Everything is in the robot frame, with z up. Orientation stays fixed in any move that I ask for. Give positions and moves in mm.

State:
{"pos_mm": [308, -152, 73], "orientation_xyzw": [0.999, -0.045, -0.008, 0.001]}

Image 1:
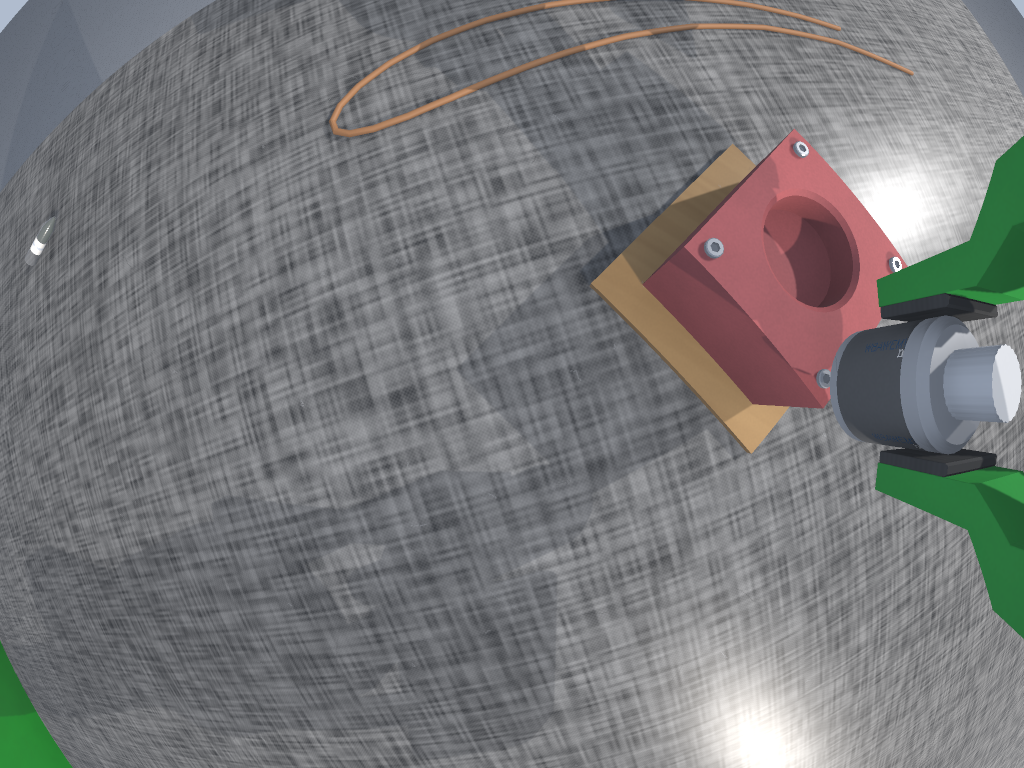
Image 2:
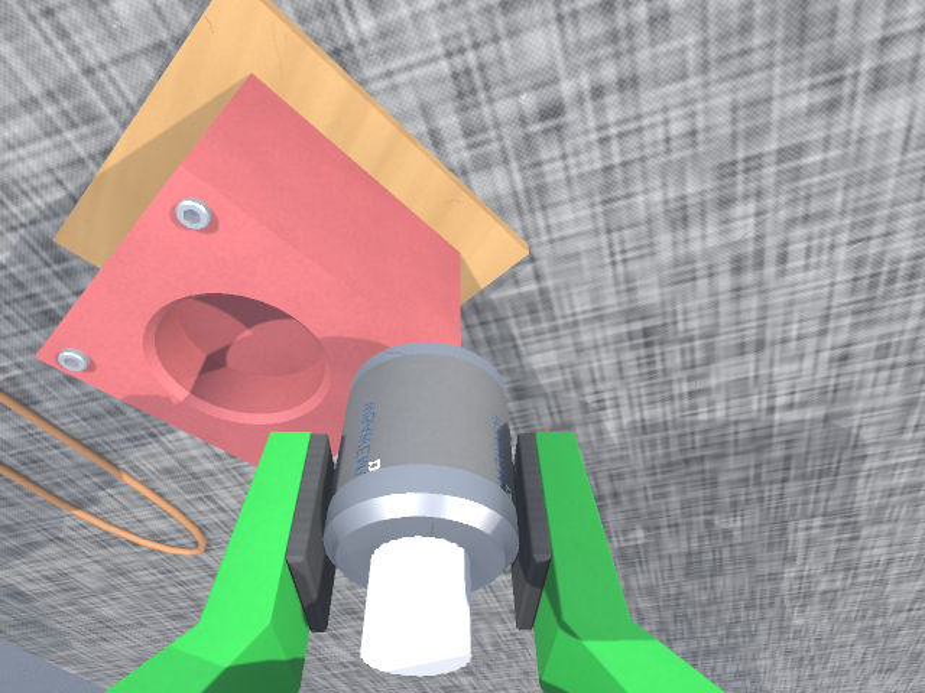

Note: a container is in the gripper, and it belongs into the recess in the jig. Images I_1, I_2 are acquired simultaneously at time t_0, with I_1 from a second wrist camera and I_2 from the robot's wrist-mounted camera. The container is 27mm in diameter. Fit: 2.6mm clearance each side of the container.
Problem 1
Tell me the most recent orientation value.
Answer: [0.999, -0.045, -0.008, 0.001]

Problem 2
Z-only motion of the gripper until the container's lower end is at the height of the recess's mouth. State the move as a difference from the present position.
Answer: [0, 0, -11]

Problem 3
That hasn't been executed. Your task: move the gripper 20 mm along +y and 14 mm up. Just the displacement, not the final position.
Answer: [0, 20, 14]
